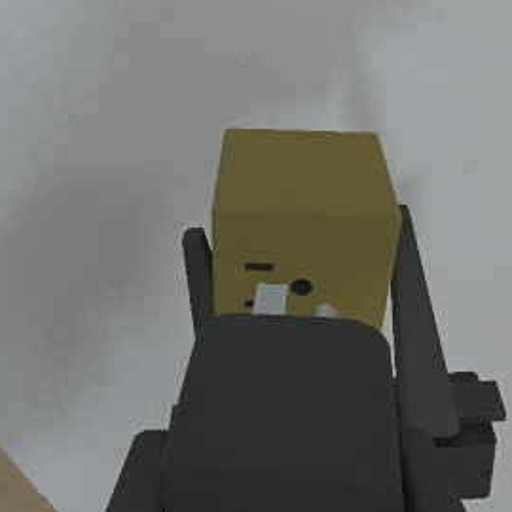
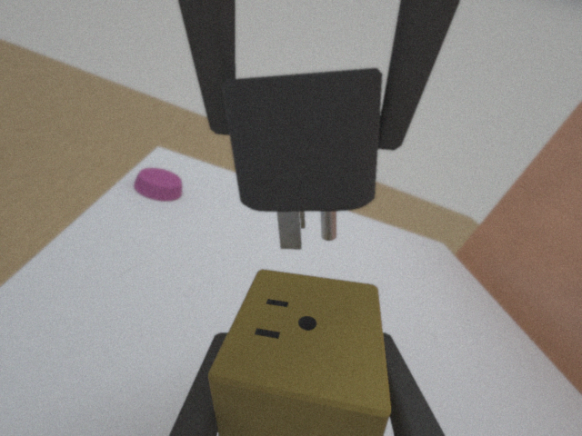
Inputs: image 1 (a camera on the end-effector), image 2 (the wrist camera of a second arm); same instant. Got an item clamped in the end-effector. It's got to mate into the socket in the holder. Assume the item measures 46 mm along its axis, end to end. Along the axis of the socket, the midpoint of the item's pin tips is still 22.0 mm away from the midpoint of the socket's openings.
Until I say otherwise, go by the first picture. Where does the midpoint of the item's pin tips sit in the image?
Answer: x=298, y=309
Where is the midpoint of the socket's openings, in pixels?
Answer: x=278, y=286
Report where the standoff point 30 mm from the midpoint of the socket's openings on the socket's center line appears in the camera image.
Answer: x=278, y=381
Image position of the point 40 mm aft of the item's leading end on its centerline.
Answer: x=281, y=486
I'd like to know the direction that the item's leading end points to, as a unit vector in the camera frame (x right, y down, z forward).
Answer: [0.11, -0.54, 0.83]
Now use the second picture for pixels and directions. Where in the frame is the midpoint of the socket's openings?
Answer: x=288, y=319
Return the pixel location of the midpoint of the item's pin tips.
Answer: x=310, y=238
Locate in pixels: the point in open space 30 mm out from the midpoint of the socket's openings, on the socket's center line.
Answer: x=290, y=236
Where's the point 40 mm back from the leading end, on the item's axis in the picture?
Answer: x=303, y=101
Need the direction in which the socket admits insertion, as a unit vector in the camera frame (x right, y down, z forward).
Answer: [-0.02, 0.89, 0.46]
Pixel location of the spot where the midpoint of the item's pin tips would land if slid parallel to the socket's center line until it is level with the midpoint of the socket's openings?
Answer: x=306, y=292
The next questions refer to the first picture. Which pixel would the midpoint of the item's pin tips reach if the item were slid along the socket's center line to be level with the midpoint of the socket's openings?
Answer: x=295, y=245
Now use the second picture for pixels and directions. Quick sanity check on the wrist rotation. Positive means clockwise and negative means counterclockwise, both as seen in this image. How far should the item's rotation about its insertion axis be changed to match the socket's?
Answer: 4°
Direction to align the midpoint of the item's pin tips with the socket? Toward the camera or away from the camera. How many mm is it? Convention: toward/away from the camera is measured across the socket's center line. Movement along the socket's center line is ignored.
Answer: toward, 13.0 mm
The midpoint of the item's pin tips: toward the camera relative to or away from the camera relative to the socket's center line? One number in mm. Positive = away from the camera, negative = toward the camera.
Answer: 13.0
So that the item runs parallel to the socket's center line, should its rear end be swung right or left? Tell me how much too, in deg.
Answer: right, 5°
